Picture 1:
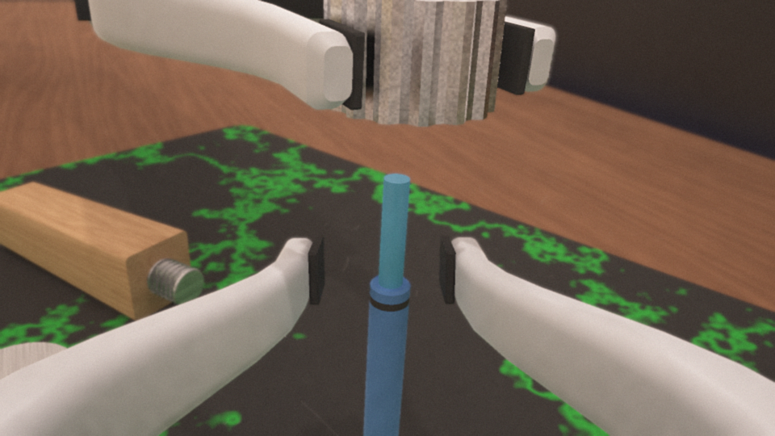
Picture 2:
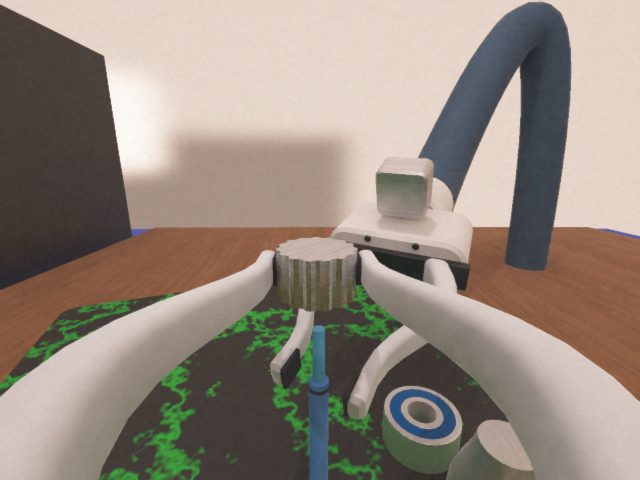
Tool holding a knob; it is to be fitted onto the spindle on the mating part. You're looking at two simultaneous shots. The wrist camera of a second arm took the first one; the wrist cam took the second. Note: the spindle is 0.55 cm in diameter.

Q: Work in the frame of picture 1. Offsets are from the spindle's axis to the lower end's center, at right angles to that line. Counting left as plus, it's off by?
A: -1.5 mm

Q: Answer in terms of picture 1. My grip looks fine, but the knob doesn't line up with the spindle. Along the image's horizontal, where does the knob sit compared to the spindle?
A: To the right of it.

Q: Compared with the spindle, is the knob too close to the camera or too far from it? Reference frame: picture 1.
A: Too close

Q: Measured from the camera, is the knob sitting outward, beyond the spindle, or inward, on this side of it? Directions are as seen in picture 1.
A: Inward
